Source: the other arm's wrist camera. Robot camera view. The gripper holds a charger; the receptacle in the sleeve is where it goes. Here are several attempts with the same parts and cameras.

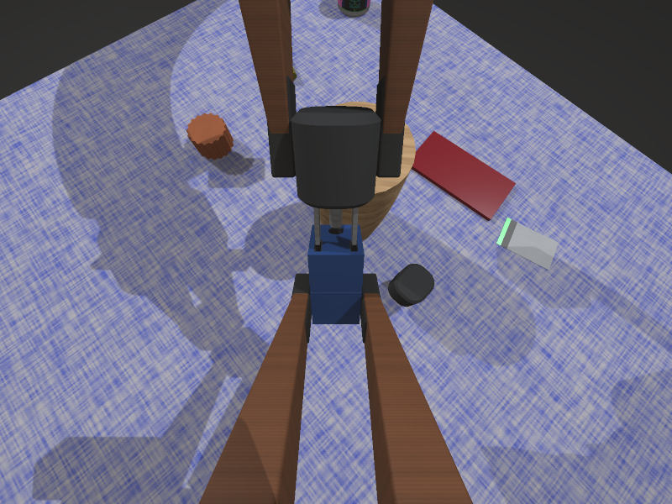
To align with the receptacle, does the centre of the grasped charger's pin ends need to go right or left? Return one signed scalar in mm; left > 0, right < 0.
0.0
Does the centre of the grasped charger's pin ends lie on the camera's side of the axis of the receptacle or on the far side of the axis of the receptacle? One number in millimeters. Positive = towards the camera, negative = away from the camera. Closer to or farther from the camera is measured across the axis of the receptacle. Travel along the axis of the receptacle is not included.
0.0
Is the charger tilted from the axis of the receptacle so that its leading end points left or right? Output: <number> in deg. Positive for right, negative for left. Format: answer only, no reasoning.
0
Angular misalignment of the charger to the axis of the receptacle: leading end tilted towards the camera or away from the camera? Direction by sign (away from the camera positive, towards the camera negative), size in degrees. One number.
0
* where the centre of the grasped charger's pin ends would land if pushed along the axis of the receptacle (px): (335, 238)

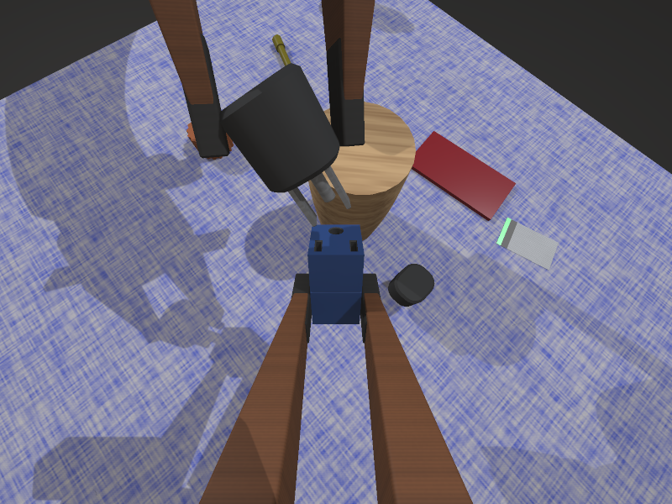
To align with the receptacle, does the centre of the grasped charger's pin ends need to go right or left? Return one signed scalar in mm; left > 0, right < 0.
-1.7
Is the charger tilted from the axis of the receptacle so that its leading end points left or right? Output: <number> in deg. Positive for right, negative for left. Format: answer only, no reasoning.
+29
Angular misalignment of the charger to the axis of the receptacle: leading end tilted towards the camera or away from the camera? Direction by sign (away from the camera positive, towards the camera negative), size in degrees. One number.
+4
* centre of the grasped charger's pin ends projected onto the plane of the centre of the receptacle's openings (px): (331, 238)

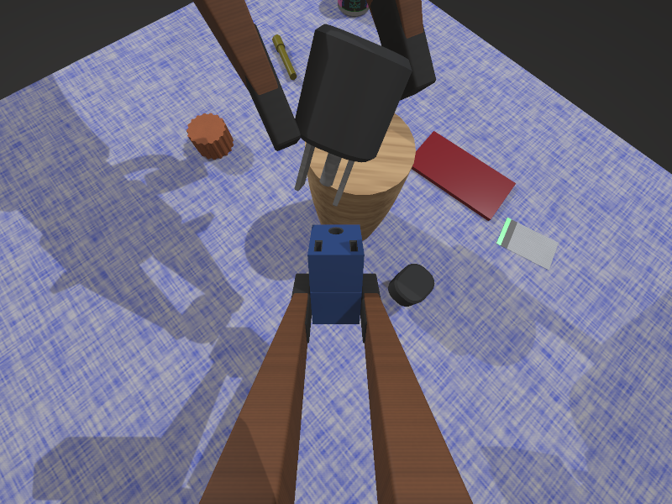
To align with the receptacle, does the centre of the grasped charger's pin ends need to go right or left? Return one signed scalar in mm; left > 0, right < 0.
-4.8
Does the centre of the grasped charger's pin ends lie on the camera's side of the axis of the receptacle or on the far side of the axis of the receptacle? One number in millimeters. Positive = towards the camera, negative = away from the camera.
+0.1
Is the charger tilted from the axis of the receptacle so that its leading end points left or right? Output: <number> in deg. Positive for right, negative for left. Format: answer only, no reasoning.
-19
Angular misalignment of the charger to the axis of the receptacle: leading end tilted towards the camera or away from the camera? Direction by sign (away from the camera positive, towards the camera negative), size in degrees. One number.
+3
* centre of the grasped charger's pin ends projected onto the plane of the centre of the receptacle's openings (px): (323, 238)
